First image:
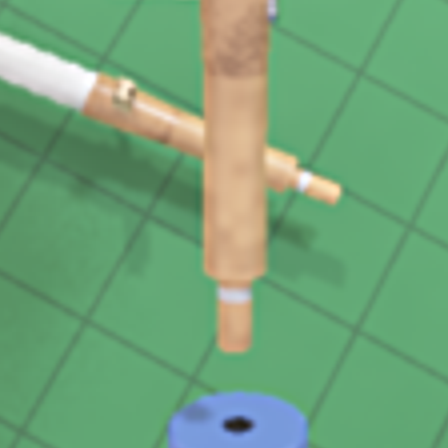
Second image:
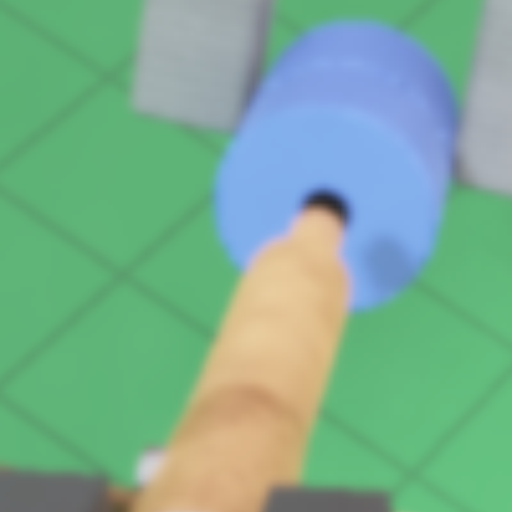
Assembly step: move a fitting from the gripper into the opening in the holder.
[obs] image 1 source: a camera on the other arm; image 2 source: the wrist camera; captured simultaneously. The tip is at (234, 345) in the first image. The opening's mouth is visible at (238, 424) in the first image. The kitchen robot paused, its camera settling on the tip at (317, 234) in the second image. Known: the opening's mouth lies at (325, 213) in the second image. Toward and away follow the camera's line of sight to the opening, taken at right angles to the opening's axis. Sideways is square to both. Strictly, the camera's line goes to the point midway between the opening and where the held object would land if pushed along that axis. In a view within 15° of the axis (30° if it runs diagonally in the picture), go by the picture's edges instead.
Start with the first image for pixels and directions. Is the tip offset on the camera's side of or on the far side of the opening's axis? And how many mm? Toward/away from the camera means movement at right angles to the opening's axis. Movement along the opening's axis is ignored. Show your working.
The first image: tip at (234, 345), opening at (238, 424)
The second image: tip at (317, 234), opening at (325, 213)
Let g be the gap along the axis, d the offset away from the first image's camera, and s the offset to the right in the first image
s ≈ -0.4 mm
In the first image it looks 8.9 mm out along the axis: 0.87 g + 0.49 d = 8.9
In the second image it looks 1.7 mm out along the axis: 0.37 g + 0.92 d + 0.15 s = 1.7
Solving: g = 11.8 mm, d = -2.8 mm
So: camera's side, 2.8 mm
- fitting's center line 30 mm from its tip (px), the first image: (235, 98)
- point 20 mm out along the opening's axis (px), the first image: (239, 270)
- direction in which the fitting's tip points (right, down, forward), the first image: [-0.02, 0.97, 0.25]
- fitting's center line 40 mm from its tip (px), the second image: (224, 491)
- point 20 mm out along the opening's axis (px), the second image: (288, 314)
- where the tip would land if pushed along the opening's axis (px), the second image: (337, 179)
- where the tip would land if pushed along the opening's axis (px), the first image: (234, 437)
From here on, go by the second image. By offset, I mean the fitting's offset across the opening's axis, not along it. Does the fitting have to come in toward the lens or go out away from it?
out
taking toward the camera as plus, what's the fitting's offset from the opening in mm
+2.9 mm
